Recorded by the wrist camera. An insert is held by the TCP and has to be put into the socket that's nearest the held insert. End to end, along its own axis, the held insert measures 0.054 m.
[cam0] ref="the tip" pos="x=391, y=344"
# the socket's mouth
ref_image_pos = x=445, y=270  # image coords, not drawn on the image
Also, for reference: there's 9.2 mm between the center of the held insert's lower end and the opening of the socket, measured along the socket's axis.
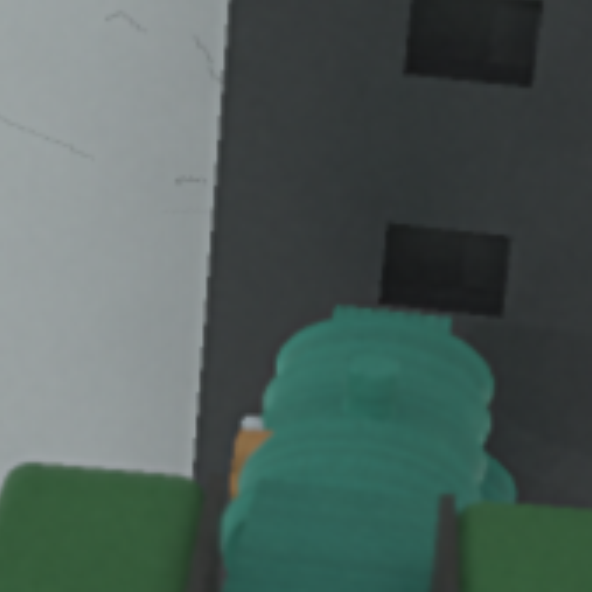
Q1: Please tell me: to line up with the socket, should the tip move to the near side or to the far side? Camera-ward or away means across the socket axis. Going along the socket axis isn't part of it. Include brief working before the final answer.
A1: Tip at x=391, y=344, socket at x=445, y=270
Gap along the axis ≈ 9.2 mm
Pushed straight in, it lands at x=396, y=299
Its miss has a component of 32.7 px to the far side
Scale that way ≈ 11.68 px/mm
Offset = 32.7 / 11.68 = 2.8 mm
Answer: near side
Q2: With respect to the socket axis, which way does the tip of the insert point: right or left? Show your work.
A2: Tip at x=391, y=344
30 mm back along its center line: x=350, y=534
If it were straight, that would be at x=370, y=536
The difference has a component of 19.9 px left
At about 16.16 px/mm, that's 19.9 / 16.16 = 1.2 mm
Its rear end leans asin(1.2 / 30) = 2° that way, so its tip points right
Answer: right
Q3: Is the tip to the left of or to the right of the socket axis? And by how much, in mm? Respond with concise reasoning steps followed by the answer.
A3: Tip at x=391, y=344, socket at x=445, y=270
Gap along the axis ≈ 9.2 mm
Pushed straight in, it lands at x=396, y=299
Its miss has a component of 46.4 px left
Scale that way ≈ 12.61 px/mm
Offset = 46.4 / 12.61 = 3.7 mm
Answer: left, 3.7 mm
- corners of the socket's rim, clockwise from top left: x=387, y=222, x=513, y=236, x=502, y=318, x=378, y=304
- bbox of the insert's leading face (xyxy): [334, 305, 449, 384]
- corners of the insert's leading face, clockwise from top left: x=339, y=305, x=449, y=317, x=442, y=384, x=334, y=371
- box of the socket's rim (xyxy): [378, 222, 513, 318]
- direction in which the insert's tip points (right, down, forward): [0.14, -0.33, 0.93]
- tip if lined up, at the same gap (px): x=442, y=314
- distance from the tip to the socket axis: 4.6 mm
